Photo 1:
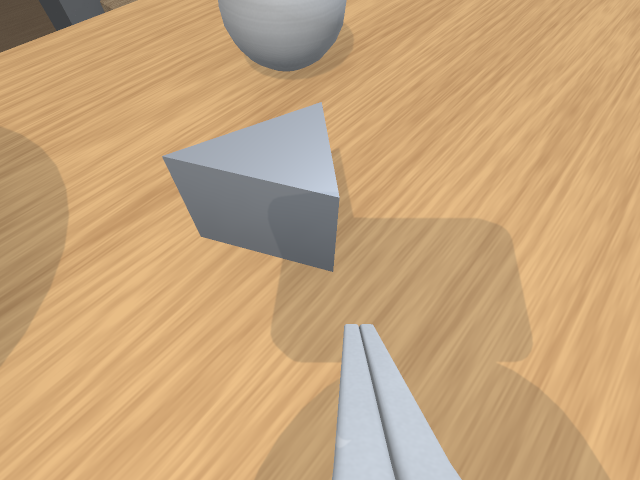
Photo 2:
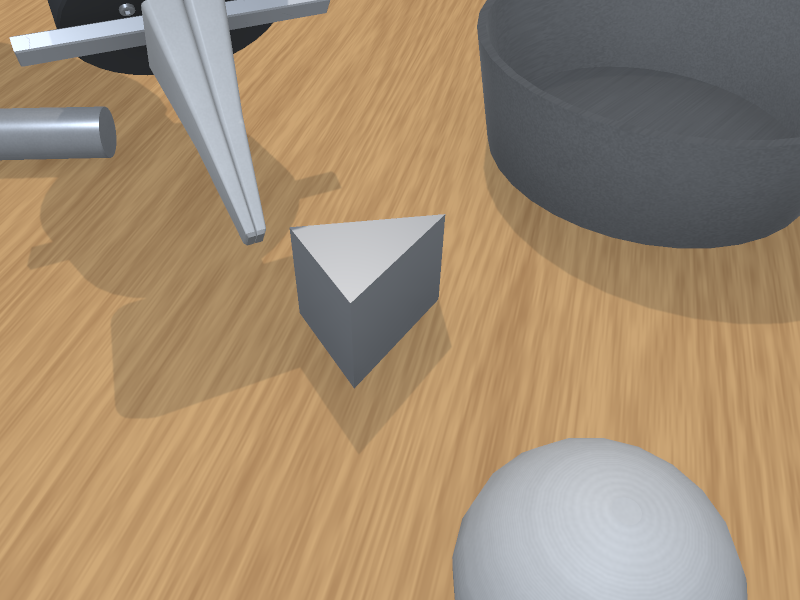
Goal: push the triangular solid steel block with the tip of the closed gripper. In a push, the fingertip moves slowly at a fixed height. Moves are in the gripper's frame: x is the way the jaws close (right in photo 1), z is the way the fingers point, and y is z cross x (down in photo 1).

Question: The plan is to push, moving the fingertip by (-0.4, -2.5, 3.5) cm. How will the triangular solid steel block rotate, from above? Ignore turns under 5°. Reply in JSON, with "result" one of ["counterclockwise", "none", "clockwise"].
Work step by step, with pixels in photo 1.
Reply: The push goes from (357, 342) to (337, 206).
In photo 1, it goes mostly up.
The center of mass is at (280, 194). Projected to the push's height, it's at (282, 205).
The push's line passes right of the center of mass.
Pushing up, right of the center of mass, turns it counterclockwise.
Answer: {"result": "counterclockwise"}

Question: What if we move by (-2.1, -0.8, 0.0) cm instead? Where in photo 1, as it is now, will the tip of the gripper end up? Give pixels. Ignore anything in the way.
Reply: (269, 314)
